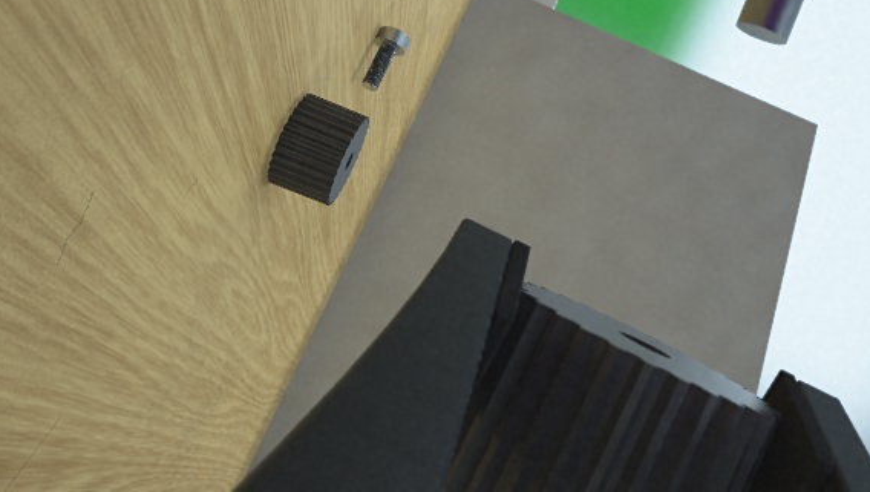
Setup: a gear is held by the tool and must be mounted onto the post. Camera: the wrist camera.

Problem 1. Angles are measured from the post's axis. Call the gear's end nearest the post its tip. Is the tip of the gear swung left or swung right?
It's swung right.
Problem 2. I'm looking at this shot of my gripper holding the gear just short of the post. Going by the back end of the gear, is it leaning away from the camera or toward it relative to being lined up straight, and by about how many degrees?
Toward the camera, 3.9°
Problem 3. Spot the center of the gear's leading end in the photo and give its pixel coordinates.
(644, 344)
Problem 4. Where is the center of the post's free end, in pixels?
(761, 33)
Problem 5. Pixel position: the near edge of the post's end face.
(763, 27)
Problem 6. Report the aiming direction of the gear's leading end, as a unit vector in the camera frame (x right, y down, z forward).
[0.44, -0.89, 0.12]
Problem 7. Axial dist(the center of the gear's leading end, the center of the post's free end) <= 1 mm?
no
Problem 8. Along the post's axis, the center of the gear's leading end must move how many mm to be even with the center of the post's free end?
41 mm
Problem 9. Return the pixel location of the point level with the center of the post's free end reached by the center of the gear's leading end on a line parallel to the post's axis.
(769, 35)
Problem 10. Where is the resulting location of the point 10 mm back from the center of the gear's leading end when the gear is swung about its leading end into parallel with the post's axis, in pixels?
(614, 421)
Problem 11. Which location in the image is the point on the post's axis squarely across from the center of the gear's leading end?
(637, 340)
